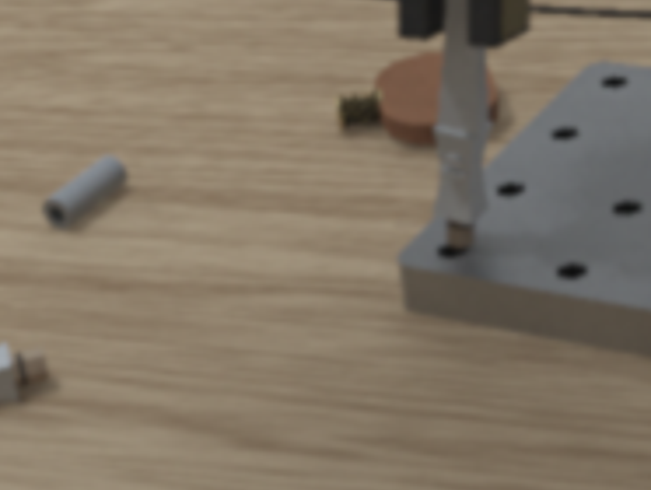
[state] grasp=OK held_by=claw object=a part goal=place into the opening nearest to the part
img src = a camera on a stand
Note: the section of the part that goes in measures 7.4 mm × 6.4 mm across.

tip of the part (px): (459, 239)
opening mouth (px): (451, 250)
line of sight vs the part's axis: 60°

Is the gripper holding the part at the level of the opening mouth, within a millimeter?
yes
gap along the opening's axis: 0.001 m
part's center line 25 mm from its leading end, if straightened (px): (447, 141)
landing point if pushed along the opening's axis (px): (460, 243)

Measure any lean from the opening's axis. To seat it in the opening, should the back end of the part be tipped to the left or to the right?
left

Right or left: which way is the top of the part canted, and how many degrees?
Right, 7 degrees

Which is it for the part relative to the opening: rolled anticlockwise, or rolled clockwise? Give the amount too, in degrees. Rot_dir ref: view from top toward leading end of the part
Hard to tell from this view: probably between 9° clockwise and 41° anticlockwise. A closer look or another angle would help.

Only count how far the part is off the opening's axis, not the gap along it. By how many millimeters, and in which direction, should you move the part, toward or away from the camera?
3 mm toward the camera

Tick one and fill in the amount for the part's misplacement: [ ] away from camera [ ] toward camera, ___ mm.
Away from camera, 3 mm
